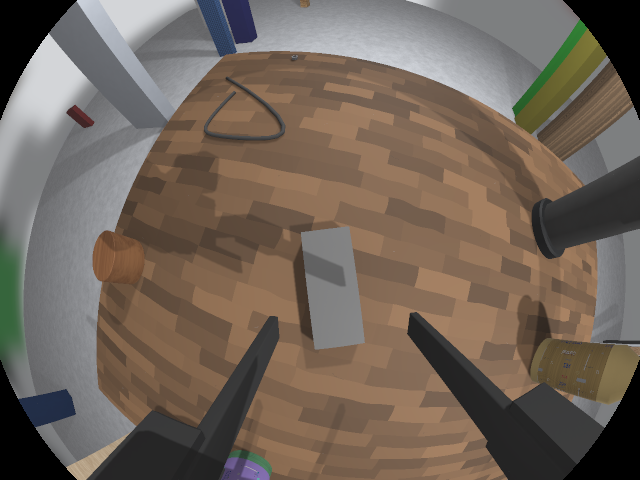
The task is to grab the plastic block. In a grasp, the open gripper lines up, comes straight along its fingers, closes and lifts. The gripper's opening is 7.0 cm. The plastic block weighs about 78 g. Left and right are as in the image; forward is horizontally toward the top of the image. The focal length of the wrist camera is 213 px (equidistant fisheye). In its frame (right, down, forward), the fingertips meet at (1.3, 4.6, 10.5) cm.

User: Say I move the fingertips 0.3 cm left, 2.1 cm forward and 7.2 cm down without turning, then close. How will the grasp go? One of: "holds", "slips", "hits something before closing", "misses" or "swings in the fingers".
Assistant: holds
